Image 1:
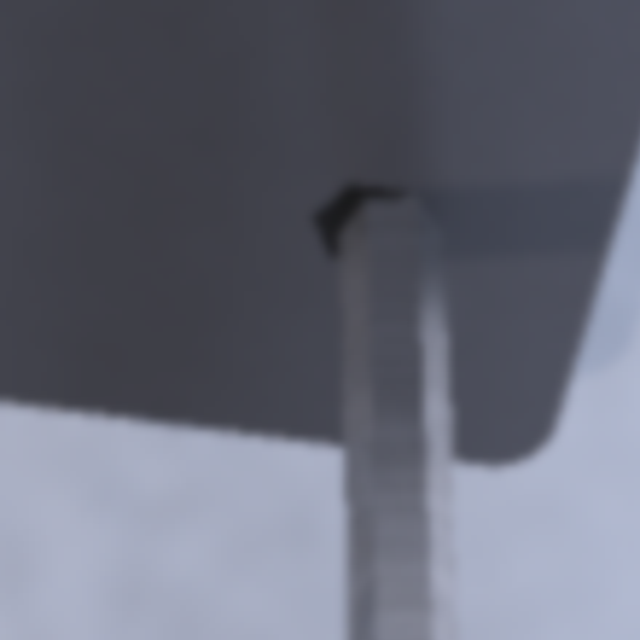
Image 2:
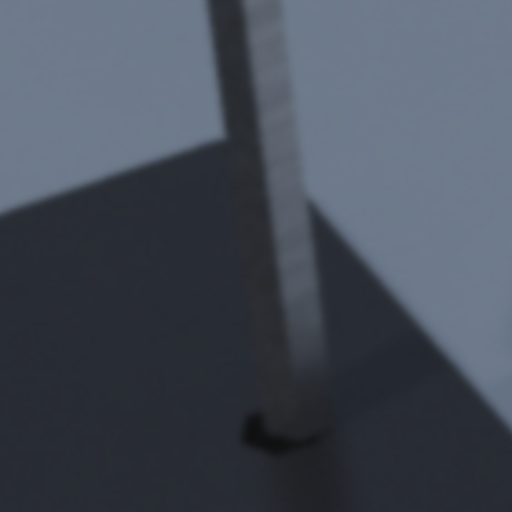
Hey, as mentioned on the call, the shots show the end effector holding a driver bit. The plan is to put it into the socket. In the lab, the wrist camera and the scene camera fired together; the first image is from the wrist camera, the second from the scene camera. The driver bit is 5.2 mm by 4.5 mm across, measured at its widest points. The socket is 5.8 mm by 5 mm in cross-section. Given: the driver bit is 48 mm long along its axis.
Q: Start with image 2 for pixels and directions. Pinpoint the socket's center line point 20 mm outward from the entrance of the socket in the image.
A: [244, 169]
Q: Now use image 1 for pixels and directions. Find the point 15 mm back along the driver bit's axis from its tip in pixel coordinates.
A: [397, 428]
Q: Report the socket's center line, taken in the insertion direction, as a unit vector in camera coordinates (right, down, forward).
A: [0.03, -0.74, 0.67]
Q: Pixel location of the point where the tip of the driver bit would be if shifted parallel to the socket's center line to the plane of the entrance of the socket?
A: [391, 227]
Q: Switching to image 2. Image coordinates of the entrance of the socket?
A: [281, 428]
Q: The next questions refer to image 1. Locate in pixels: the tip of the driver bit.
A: [391, 229]
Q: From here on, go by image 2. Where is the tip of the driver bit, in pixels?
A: [299, 419]
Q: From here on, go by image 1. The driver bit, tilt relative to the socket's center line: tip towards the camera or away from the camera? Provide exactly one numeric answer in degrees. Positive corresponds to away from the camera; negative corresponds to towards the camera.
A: 0
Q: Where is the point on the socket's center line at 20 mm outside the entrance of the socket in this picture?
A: [371, 492]
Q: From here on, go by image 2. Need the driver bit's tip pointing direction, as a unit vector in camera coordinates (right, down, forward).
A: [0.14, 0.85, 0.50]
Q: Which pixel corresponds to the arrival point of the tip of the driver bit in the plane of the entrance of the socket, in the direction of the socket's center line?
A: [299, 422]
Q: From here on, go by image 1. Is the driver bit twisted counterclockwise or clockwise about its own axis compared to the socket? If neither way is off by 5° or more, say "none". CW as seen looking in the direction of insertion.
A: counterclockwise
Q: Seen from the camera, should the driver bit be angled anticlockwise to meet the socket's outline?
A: No
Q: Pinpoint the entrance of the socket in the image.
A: [366, 225]
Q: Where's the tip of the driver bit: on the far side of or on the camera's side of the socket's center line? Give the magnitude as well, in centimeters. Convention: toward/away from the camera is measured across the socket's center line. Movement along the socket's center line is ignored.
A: 0.02 cm to the far side
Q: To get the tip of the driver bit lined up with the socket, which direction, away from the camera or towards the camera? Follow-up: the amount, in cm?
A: 0.02 cm towards
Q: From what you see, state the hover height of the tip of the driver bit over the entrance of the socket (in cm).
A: 0.02
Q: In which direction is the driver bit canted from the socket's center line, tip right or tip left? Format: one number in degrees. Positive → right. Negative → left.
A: 0
